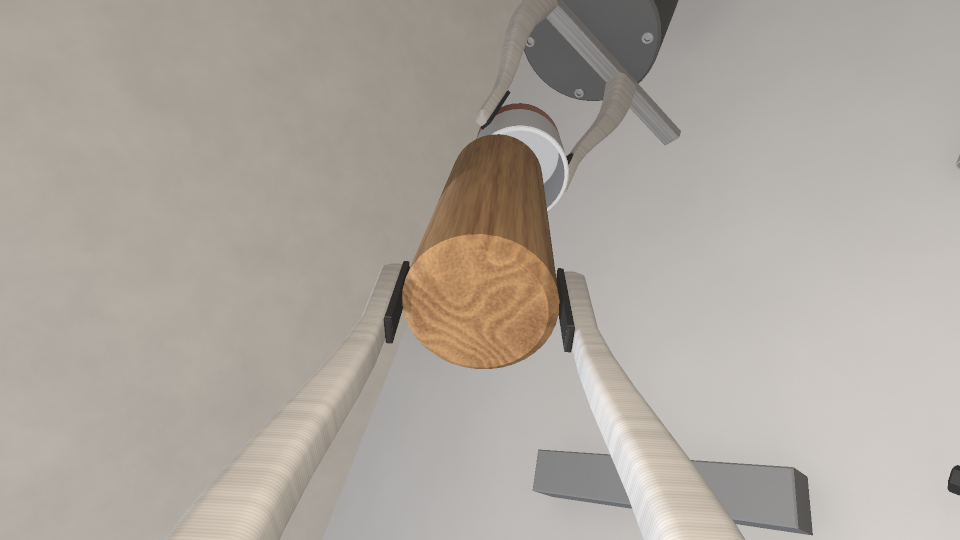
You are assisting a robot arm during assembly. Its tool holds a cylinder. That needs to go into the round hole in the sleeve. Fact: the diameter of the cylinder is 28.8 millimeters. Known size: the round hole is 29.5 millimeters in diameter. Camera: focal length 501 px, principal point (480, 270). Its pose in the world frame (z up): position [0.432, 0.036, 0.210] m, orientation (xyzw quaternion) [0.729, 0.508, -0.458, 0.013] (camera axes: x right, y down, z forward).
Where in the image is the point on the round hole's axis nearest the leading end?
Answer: (519, 178)

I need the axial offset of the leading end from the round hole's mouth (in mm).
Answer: 2.4 mm

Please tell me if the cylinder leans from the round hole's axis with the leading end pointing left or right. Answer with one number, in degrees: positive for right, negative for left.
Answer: 1

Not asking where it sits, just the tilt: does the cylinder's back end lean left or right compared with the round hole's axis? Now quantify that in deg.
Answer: Left, 1°

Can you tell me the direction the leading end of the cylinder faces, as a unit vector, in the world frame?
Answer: [-0.92, -0.16, -0.36]

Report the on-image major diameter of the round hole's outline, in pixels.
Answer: 91 px

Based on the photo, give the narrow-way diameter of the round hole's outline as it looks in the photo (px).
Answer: 86 px

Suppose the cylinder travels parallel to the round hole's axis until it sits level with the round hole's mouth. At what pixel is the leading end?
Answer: (497, 175)

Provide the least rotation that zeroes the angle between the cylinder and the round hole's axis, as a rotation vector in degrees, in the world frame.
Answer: [0, 2, -1]

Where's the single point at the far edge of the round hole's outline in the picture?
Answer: (517, 217)

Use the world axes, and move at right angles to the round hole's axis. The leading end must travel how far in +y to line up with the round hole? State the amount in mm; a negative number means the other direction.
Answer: 5.1

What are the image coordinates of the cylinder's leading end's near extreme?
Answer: (497, 139)

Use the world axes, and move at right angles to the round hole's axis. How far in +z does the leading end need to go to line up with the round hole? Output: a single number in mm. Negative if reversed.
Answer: -4.7

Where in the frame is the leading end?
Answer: (497, 177)

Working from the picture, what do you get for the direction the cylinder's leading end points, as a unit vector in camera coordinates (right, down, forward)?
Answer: [0.07, -0.46, 0.89]

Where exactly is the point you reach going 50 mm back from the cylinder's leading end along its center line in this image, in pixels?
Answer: (488, 241)

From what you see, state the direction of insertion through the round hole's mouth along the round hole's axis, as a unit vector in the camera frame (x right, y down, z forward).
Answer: [0.06, -0.49, 0.87]

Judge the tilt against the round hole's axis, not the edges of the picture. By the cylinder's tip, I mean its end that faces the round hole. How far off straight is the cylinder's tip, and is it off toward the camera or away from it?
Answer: 2°, away from the camera

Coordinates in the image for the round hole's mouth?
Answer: (518, 176)

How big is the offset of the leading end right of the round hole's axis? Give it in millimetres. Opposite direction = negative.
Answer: -7.0

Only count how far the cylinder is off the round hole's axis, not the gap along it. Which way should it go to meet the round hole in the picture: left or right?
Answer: Right

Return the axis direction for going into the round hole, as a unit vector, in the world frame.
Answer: [-0.94, -0.14, -0.32]
